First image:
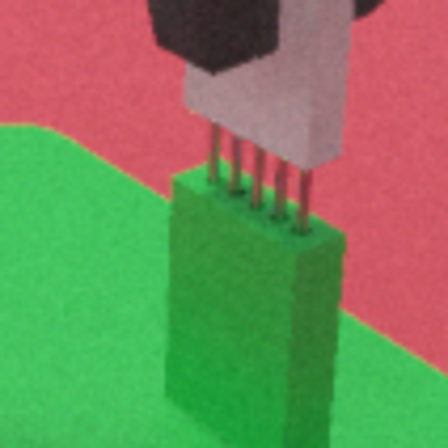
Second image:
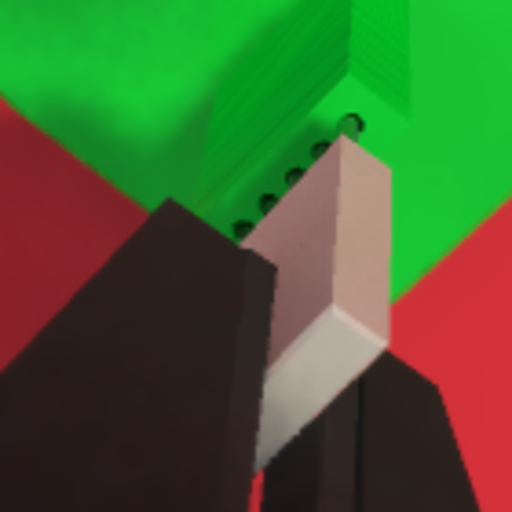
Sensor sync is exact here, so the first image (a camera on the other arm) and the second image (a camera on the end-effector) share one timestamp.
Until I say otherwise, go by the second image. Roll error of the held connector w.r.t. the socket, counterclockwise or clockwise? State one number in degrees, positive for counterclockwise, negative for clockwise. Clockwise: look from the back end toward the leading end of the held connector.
3

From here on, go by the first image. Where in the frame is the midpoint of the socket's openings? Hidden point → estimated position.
[257, 204]

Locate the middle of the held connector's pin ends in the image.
[257, 202]

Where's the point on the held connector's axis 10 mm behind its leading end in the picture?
[264, 77]

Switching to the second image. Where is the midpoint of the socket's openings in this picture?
[296, 179]

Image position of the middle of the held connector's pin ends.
[297, 180]

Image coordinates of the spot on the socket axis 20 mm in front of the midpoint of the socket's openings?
[275, 377]

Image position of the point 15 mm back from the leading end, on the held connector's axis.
[282, 321]

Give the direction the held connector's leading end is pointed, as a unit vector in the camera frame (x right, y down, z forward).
[0.10, -0.39, 0.91]

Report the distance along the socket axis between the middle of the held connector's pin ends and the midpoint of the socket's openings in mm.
0.1 mm

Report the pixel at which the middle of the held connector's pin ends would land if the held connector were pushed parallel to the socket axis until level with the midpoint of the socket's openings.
[297, 178]

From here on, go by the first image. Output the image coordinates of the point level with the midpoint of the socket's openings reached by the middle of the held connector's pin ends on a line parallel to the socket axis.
[257, 204]
